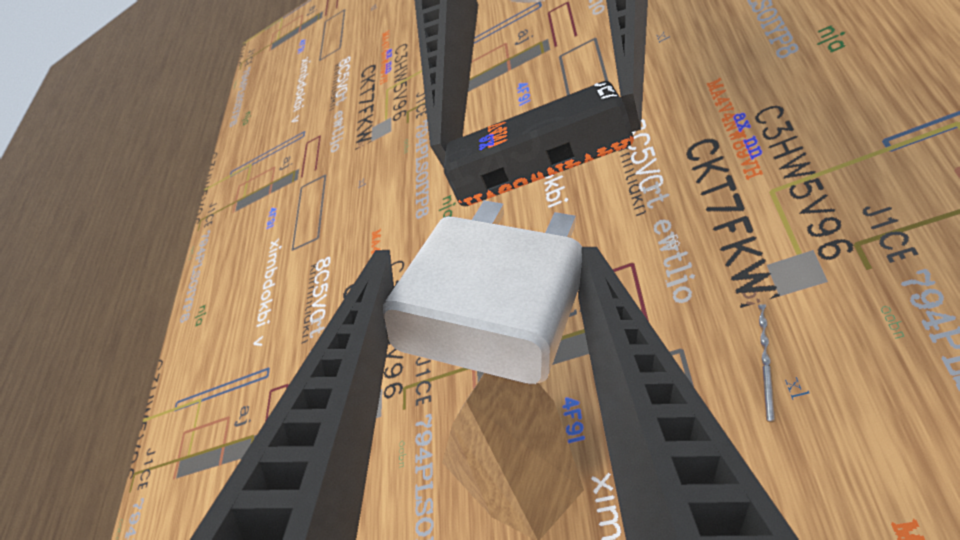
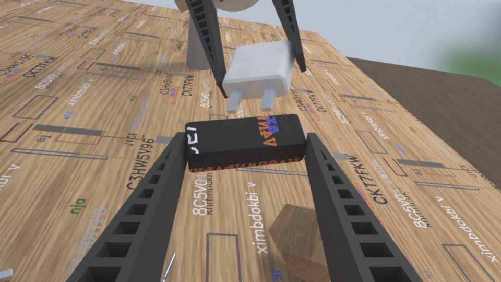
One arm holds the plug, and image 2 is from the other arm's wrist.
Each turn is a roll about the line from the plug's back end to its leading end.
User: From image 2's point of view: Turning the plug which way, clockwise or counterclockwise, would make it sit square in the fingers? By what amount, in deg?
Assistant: counterclockwise, 1 degree

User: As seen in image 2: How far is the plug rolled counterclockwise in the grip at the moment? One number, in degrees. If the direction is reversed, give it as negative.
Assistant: -1
